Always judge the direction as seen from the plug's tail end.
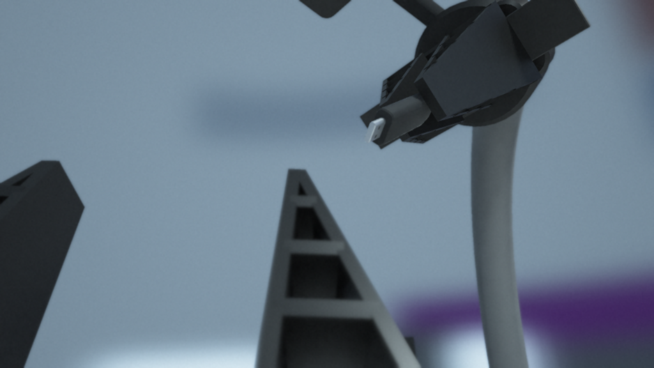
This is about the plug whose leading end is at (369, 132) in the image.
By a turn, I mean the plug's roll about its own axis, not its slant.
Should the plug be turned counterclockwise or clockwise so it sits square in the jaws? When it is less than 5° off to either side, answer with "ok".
counterclockwise
